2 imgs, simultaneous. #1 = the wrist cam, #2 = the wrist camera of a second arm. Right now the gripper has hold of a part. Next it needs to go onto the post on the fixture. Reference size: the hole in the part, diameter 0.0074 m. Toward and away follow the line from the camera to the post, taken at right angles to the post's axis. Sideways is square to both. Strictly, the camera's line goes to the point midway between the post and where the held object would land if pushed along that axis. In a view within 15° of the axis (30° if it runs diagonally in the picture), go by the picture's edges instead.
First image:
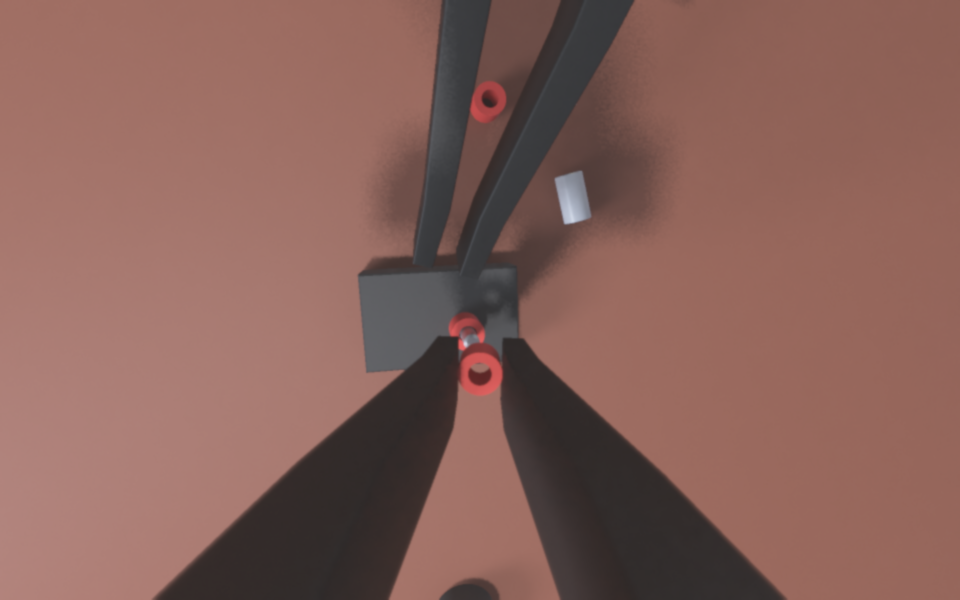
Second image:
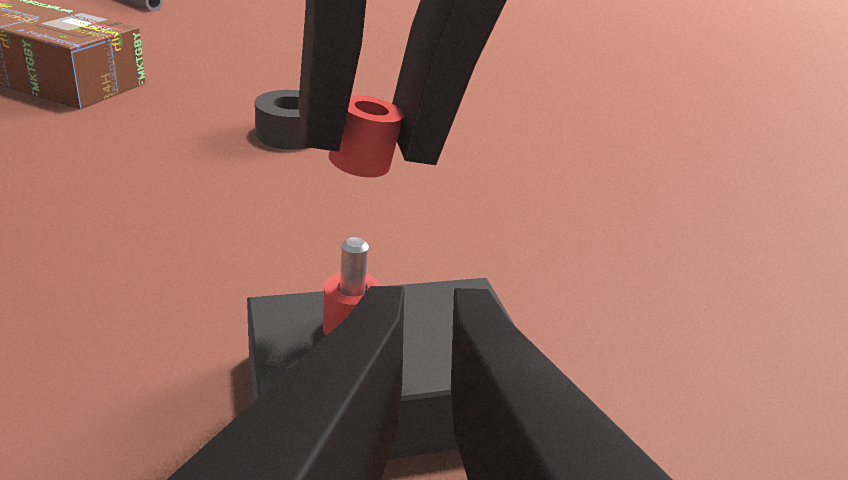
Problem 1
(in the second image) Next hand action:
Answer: Swing the part's rear end 9° left, pivoting on its leading end. Shift the part 1.2 mm toward the camera. Then push it straight on.

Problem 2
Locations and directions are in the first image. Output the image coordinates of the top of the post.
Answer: [472, 342]

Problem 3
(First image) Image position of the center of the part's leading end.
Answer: [480, 361]

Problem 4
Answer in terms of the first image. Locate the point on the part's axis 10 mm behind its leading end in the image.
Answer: [479, 371]

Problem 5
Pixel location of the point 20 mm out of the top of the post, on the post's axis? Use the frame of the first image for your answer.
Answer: [480, 358]

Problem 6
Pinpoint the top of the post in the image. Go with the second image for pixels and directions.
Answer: [355, 242]

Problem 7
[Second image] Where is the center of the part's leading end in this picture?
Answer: [359, 163]

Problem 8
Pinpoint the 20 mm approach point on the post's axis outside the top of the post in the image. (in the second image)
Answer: [360, 164]

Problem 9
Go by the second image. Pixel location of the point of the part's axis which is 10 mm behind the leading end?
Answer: [368, 121]

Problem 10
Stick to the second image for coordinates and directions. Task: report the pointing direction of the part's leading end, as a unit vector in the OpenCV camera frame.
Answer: [-0.25, 0.83, 0.49]

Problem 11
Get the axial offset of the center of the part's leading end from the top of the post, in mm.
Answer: 19.8

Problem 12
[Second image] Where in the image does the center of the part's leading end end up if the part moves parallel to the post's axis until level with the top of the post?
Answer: [354, 239]

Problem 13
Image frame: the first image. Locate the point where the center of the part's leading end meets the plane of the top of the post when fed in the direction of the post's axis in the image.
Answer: [472, 346]

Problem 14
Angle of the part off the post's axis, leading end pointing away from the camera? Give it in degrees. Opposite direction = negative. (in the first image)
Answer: 4

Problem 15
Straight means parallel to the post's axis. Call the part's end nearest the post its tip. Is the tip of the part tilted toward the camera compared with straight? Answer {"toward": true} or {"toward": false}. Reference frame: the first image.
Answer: {"toward": false}
